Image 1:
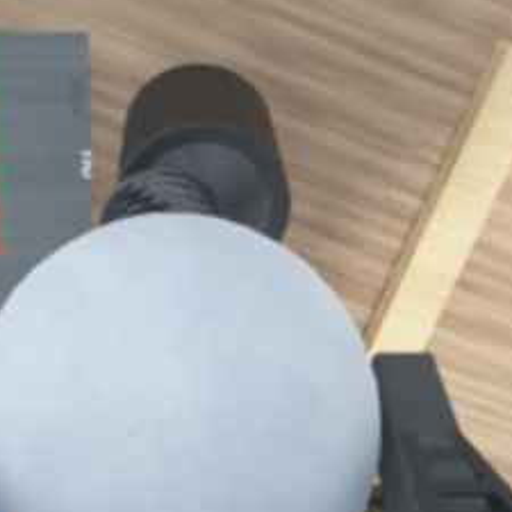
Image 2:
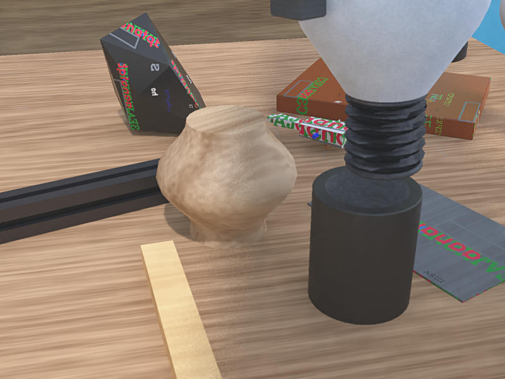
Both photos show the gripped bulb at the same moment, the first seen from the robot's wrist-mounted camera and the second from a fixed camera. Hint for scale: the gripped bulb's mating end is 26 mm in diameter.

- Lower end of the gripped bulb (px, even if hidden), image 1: (163, 223)
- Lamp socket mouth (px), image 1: (202, 206)
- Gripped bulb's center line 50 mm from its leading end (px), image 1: (171, 376)
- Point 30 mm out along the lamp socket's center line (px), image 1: (207, 277)
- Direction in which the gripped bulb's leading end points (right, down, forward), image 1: [-0.03, -0.38, 0.92]
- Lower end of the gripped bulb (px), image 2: (383, 164)
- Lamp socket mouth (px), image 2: (367, 187)
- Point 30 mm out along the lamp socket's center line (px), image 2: (374, 99)
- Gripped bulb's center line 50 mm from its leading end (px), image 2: (388, 10)
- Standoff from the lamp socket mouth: 5.7 mm
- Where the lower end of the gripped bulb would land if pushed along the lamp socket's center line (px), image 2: (382, 180)
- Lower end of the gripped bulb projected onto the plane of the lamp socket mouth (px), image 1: (164, 211)
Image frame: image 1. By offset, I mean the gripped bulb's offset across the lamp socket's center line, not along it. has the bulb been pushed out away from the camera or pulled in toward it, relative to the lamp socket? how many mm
pushed out away from the camera, 0.9 mm
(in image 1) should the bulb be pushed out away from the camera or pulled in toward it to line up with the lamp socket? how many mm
pulled in toward the camera, 0.9 mm
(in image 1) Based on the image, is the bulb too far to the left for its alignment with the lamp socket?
Yes
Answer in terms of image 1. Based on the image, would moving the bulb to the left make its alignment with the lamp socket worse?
Yes
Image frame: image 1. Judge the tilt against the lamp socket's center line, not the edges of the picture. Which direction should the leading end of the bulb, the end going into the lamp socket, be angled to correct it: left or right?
right
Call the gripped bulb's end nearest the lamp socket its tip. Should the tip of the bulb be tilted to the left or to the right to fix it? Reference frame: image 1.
The tip should be tilted to the right.
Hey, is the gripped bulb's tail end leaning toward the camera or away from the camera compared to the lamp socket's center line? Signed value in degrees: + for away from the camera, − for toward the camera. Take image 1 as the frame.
3
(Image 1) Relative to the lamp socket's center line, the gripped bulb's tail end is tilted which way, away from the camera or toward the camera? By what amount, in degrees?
Away, 3 degrees
